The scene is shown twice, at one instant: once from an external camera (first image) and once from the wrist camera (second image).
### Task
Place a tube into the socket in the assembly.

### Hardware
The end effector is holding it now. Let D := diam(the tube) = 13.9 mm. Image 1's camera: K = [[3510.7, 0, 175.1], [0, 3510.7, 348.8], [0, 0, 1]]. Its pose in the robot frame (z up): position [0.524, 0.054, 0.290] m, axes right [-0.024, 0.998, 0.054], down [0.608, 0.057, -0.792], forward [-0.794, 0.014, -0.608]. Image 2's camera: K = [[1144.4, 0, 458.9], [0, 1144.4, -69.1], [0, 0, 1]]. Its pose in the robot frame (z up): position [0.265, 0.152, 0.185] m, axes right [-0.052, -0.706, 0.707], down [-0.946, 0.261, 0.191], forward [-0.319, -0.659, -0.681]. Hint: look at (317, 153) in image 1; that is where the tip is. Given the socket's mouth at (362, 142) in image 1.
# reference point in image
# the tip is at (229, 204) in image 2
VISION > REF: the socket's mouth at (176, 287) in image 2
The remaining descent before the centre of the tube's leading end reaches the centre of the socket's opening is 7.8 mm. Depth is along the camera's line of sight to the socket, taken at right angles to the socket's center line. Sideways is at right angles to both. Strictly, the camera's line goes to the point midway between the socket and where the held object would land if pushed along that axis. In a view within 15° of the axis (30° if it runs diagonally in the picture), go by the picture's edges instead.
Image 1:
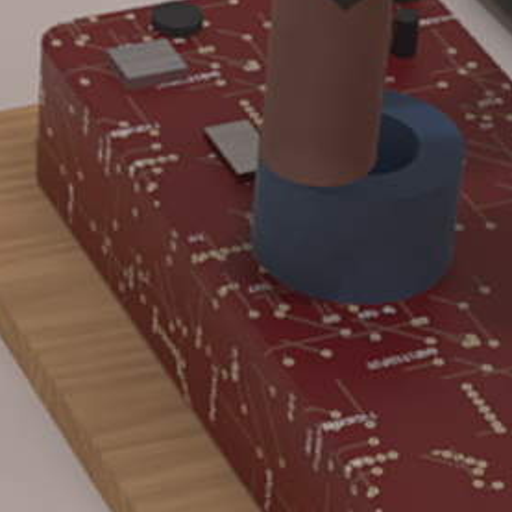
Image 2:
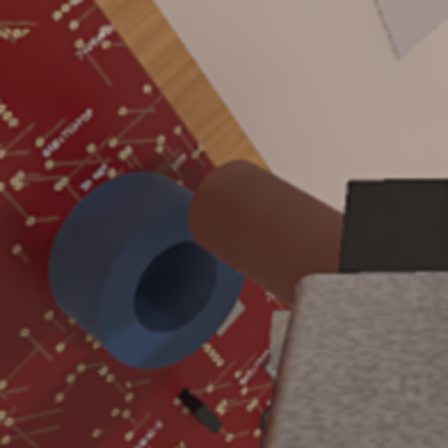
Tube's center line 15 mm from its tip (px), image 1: (328, 47)
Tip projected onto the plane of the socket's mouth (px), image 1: (312, 206)
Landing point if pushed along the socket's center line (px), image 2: (200, 186)
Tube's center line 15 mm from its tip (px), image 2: (291, 243)
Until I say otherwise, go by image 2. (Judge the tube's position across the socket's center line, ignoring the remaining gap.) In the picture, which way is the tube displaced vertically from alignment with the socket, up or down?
Up
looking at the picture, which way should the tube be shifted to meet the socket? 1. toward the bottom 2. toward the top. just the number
1
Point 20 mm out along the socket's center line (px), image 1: (376, 5)
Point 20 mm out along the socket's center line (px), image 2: (253, 344)
